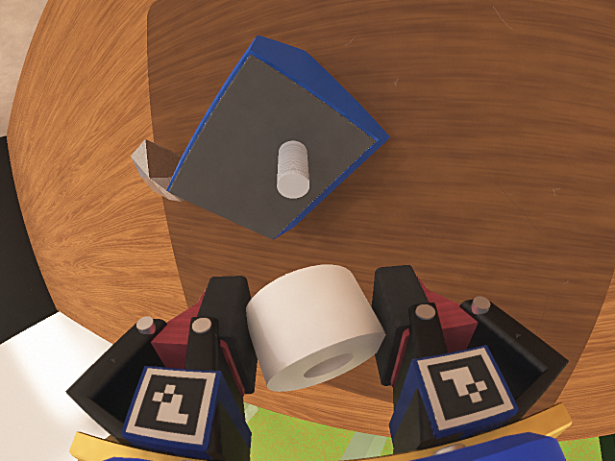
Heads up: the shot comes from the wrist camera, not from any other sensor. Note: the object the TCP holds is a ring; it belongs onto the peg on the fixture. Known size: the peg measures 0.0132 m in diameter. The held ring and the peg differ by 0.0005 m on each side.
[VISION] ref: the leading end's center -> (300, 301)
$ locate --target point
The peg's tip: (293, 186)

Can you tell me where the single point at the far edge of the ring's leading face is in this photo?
(301, 325)

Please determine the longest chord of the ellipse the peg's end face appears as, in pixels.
33

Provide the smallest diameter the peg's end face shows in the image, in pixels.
25

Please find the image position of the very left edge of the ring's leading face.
(245, 318)

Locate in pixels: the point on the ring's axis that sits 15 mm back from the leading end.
(320, 346)

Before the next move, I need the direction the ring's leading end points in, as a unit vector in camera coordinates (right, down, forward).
[-0.36, -0.69, 0.62]

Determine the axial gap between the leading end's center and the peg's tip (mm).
53

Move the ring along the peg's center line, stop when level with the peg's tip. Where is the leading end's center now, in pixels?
(297, 183)

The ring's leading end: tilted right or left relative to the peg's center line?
Left

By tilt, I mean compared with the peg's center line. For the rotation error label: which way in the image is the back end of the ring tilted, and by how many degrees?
Right, 19°

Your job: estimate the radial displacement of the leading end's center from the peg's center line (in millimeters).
2
